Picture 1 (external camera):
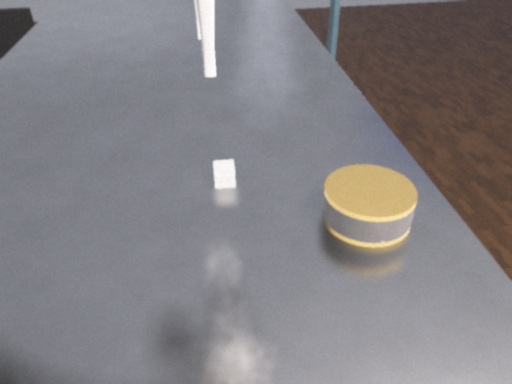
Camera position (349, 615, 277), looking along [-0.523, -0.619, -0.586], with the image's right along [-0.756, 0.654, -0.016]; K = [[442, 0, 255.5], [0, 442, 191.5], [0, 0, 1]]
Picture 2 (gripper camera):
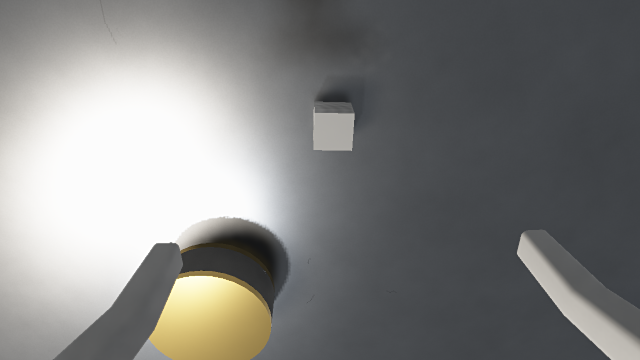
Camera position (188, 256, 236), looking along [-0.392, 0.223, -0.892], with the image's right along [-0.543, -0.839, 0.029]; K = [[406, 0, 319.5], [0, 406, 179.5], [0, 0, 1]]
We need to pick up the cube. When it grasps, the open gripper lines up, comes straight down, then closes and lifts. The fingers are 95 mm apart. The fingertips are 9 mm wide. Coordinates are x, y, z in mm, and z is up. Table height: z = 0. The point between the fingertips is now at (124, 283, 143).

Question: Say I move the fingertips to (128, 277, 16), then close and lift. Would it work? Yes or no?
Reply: No

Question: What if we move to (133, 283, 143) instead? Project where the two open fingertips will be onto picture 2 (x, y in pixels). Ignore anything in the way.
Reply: (158, 233) and (507, 221)

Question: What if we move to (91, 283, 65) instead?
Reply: (273, 202) and (468, 195)
